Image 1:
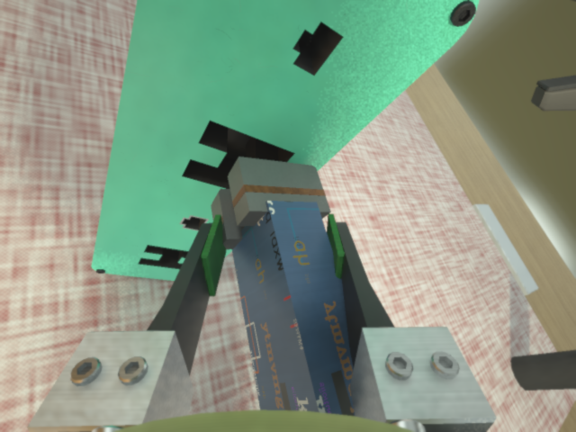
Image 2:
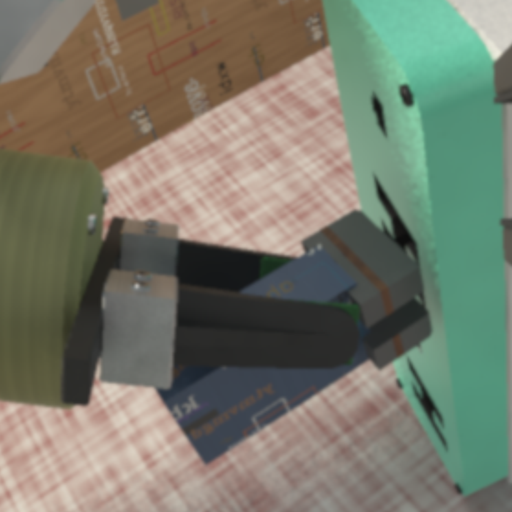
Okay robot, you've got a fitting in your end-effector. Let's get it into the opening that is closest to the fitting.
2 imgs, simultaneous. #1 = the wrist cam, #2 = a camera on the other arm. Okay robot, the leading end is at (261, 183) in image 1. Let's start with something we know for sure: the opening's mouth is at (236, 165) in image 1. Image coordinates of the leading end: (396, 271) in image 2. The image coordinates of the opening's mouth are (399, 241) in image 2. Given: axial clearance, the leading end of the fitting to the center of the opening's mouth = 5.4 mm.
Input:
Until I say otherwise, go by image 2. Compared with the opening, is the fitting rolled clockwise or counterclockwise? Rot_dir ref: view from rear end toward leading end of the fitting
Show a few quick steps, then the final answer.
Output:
Across its leading end, its midline runs from (368, 244) to (426, 299)
Matched to the opening, that would run from (368, 242) to (426, 301)
So it's rolled about 4° counterclockwise
Final answer: Counterclockwise

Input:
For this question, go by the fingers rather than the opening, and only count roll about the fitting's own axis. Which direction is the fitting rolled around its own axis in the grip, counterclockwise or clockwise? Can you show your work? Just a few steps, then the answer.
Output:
Across its leading end, its midline runs from (368, 244) to (426, 299)
Square in the fingers, that would run from (375, 262) to (419, 280)
So it's rolled about 29° clockwise
Final answer: Clockwise

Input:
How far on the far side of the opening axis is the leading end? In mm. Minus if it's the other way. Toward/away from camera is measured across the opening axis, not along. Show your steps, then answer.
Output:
Image 2: leading end at (396, 271), opening at (399, 241)
Image 1: leading end at (261, 183), opening at (236, 165)
Let g be the gap along the axis, d the offset away from image 2's camera, and s the offset downward in image 2
s ≈ 7.7 mm
In image 2 it looks 4.0 mm out along the axis: 0.98 g + 0.19 d = 4.0
In image 1 it looks 9.3 mm across the axis (right is positive): -0.87 d + 0.49 s = 9.3
Solving: g = 5.3 mm, d = -6.4 mm
Final answer: -6.4

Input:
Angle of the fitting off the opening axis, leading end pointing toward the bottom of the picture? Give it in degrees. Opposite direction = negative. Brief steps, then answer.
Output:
Leading end at (396, 271)
50 mm back along its center line: (249, 363)
If it were straight, that would be at (234, 336)
The difference has a component of 30.1 px toward the bottom of the picture
At about 3.66 px/mm, that's 30.1 / 3.66 = 8.2 mm
Its rear end leans asin(8.2 / 50) = 9° that way, so its leading end points toward the top of the picture
Final answer: -9

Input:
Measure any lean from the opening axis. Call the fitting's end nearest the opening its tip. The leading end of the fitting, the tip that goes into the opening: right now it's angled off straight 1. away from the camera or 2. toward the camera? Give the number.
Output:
1

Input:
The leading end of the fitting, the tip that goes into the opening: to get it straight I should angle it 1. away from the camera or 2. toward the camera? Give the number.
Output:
2

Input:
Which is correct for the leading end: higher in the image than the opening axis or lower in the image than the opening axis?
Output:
Lower

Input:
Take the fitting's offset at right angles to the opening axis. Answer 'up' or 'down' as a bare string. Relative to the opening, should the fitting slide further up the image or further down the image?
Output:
up
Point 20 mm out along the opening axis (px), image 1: (235, 211)
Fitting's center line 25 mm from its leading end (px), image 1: (276, 245)
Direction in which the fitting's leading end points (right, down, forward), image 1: [-0.24, -0.89, 0.40]
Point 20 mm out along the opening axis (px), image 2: (337, 266)
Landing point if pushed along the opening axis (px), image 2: (413, 264)
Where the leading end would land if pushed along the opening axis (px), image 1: (260, 172)

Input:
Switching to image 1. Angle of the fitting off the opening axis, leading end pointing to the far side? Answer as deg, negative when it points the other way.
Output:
-5

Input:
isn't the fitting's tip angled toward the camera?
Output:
yes
